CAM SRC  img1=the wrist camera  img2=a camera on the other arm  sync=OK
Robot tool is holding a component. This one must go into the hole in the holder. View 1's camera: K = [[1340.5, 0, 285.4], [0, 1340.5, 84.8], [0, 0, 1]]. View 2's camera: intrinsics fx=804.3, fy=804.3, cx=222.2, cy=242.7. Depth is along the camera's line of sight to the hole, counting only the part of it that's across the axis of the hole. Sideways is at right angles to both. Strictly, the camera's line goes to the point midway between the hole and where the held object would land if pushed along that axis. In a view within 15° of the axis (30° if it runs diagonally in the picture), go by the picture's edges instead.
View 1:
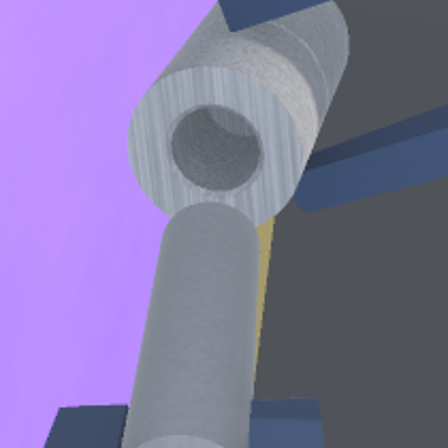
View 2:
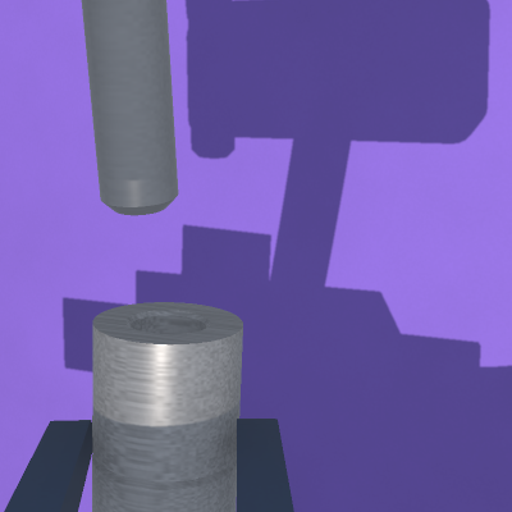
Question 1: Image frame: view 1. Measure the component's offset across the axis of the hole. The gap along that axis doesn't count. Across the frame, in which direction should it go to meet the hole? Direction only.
left
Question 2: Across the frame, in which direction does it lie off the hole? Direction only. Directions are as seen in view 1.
right
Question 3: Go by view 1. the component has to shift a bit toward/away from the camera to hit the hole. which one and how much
toward, 1.4 mm
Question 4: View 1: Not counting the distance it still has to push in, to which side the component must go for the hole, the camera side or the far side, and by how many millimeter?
To the camera side, 1.4 mm.
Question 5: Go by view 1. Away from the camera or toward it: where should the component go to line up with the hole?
Toward it
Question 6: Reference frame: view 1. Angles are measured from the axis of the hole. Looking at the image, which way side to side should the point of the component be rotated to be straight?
Right
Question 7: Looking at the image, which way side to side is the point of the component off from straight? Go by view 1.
Left
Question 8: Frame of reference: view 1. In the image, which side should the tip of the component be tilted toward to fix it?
Right
